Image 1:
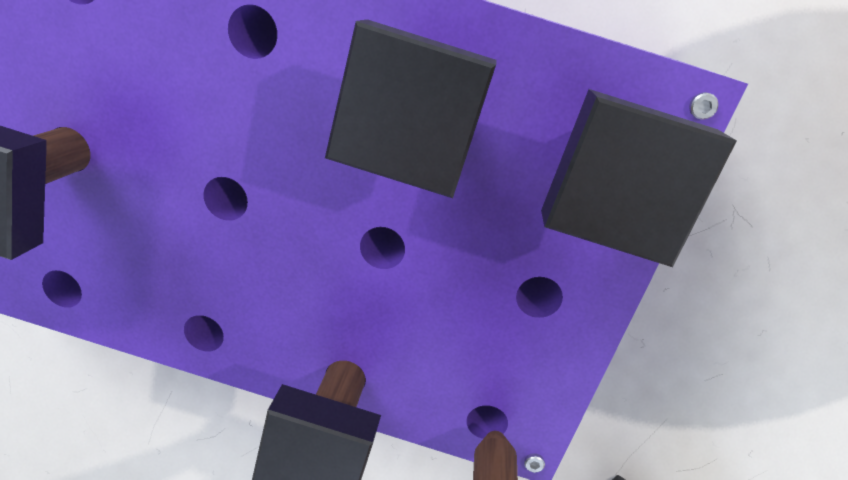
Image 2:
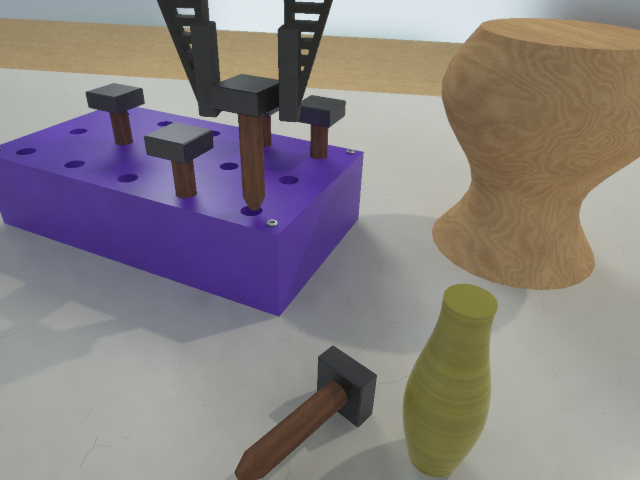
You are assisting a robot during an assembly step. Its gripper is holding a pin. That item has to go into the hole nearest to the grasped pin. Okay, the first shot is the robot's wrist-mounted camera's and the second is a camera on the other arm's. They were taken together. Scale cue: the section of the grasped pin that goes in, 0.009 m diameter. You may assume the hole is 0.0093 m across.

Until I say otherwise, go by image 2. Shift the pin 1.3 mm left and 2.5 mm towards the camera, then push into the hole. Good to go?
No. That move goes the wrong way. Move the pin 1.3 mm left and 2.5 mm away from the camera. Then guide it straight in.
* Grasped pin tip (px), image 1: (495, 438)
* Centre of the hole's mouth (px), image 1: (487, 422)
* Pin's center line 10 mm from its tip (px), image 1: (495, 471)
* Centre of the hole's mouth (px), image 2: (251, 210)
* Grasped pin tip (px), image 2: (254, 207)
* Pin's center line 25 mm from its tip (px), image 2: (251, 150)
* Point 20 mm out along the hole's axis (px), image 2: (249, 166)
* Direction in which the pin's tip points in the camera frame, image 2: [-0.03, 0.84, 0.54]
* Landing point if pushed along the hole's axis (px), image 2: (254, 213)
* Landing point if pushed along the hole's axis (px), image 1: (495, 430)
